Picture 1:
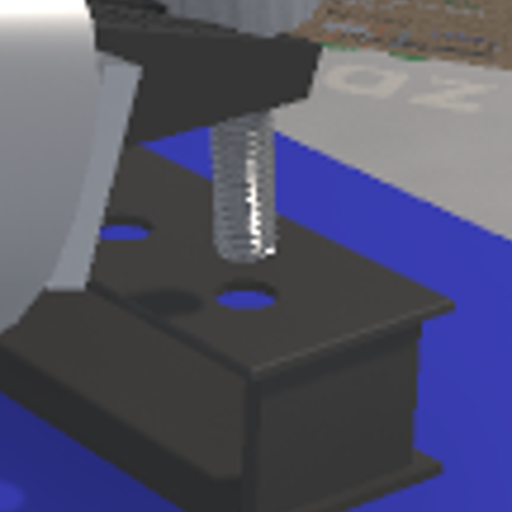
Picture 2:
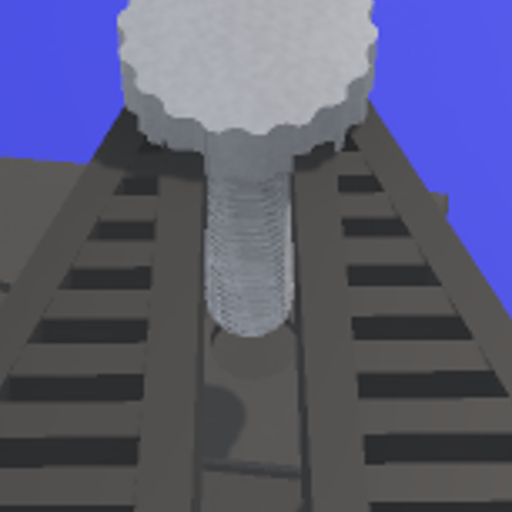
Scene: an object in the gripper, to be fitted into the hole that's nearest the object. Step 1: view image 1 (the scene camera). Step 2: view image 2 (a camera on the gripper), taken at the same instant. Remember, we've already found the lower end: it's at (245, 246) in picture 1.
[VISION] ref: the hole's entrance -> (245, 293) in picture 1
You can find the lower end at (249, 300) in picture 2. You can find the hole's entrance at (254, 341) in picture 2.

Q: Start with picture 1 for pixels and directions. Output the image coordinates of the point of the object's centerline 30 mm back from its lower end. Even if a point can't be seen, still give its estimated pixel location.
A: (239, 38)
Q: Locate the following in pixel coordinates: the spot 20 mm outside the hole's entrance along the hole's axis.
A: (250, 152)
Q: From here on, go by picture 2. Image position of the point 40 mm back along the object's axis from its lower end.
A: (247, 33)
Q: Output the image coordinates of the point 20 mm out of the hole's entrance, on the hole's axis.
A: (246, 207)
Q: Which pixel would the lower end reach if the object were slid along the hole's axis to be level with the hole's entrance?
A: (252, 342)
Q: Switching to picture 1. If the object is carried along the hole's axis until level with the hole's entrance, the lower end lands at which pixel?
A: (243, 293)
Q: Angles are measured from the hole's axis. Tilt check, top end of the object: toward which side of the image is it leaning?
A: Left
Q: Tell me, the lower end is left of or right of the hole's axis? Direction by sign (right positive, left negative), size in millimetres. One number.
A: -0.2
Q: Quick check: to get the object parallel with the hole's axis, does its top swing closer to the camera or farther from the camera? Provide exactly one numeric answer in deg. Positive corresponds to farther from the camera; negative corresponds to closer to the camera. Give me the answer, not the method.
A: +6
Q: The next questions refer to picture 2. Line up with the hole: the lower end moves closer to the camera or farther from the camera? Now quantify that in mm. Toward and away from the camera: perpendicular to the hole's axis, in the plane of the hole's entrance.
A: farther, 0.1 mm
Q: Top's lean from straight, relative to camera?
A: 7° toward the camera.
